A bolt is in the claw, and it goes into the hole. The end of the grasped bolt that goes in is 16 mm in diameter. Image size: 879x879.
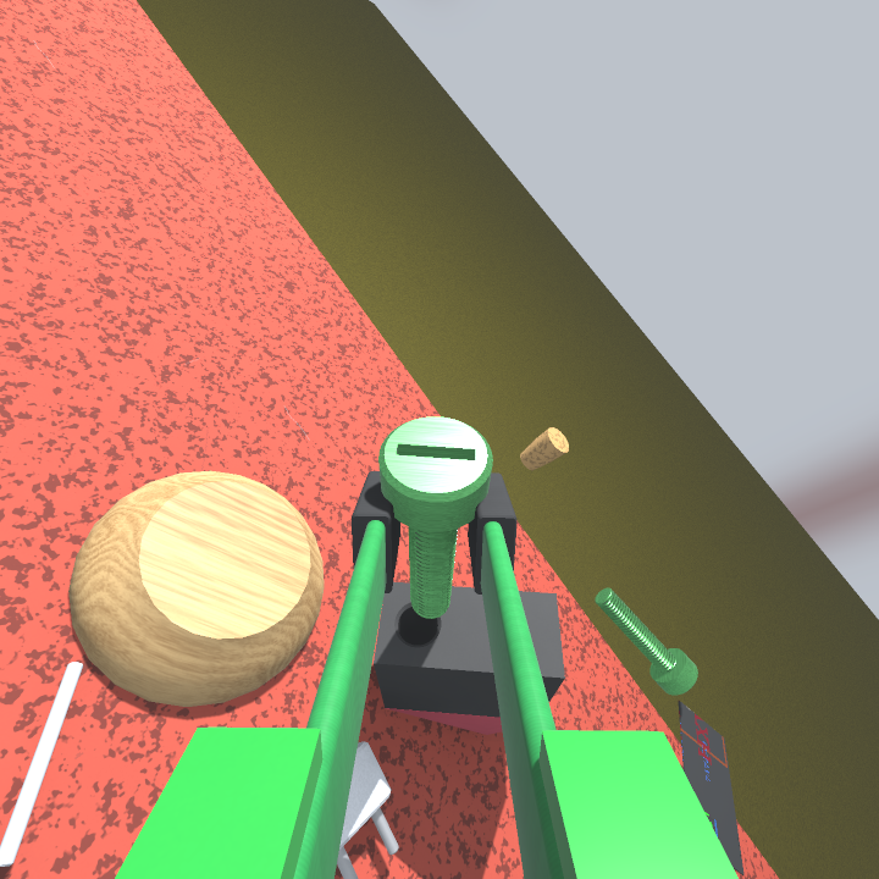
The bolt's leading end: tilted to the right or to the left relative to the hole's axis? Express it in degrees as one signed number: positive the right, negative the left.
-1
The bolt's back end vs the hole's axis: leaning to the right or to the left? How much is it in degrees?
1° right
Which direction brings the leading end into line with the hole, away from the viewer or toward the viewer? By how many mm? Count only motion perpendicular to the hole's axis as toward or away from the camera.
5 mm toward
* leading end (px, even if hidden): [430, 600]
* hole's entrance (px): [417, 623]
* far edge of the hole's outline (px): [417, 604]
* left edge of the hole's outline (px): [397, 624]
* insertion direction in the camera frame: [-0.02, 0.68, 0.73]
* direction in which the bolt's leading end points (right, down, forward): [-0.03, 0.69, 0.72]
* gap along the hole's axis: 10 mm
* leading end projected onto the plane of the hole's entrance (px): [430, 610]
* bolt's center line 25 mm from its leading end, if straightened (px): [430, 569]
